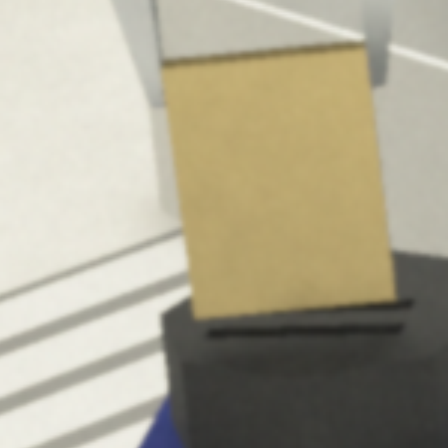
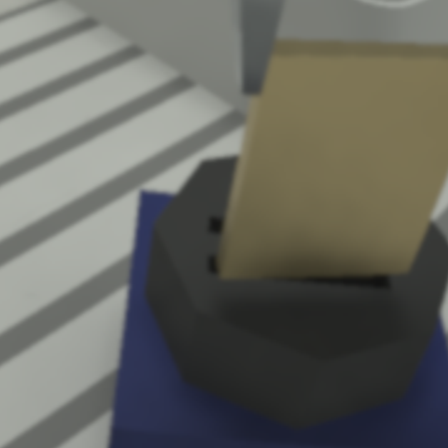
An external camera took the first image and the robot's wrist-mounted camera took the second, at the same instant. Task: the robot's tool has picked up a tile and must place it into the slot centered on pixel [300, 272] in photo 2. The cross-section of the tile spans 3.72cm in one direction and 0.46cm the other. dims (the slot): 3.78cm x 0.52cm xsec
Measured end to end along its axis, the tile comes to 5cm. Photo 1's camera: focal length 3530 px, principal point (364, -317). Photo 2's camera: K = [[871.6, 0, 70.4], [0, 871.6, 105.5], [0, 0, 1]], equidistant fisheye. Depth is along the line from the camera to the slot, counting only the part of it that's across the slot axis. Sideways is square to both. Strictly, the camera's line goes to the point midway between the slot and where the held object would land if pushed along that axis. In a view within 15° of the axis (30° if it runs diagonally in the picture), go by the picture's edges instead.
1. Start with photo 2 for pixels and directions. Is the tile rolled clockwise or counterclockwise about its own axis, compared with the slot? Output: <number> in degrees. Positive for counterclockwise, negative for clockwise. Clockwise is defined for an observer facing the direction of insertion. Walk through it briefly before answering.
Across its bottom, its midline runs from (218, 270) to (403, 264)
Matched to the slot, that would run from (217, 258) to (406, 275)
So it's rolled about 9° counterclockwise
Answer: 9

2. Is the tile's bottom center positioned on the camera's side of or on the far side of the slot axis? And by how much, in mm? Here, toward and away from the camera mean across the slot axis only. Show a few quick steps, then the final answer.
Photo 2: bottom at (314, 267), slot at (300, 272)
Photo 1: bottom at (295, 304), slot at (303, 331)
Let g be the gap along the axis, d the offset away from photo 2's camera, and s the offset to the right in photo 2
s ≈ 2.3 mm
In photo 2 it looks 1.6 mm out along the axis: 0.74 g + 0.68 d - 0.01 s = 1.6
In photo 1 it looks 4.9 mm out along the axis: 0.93 g + 0.32 d - 0.18 s = 4.9
Solving: g = 7.8 mm, d = -6.1 mm
Answer: camera's side, 6.1 mm

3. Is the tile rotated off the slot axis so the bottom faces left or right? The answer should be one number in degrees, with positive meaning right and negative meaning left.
-1

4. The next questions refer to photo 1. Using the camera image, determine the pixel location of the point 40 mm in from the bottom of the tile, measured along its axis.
(269, 104)

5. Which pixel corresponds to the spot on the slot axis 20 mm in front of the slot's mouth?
(292, 229)

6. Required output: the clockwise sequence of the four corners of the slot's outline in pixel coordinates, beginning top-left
(208, 328), (405, 323), (400, 333), (202, 338)

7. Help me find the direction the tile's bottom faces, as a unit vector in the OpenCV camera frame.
[0.11, 0.96, 0.27]

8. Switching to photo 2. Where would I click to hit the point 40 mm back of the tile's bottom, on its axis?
(367, 100)

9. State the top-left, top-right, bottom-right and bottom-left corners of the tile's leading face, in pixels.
(216, 260), (400, 255), (407, 273), (220, 279)

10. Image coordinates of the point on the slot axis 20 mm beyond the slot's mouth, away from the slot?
(322, 196)

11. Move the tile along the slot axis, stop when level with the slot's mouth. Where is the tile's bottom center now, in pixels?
(305, 296)

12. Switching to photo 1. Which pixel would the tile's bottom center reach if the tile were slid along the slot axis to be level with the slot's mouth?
(299, 344)

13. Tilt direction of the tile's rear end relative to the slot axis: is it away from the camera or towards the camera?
towards

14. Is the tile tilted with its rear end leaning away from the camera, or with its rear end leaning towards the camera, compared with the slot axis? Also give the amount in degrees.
towards, 4 degrees
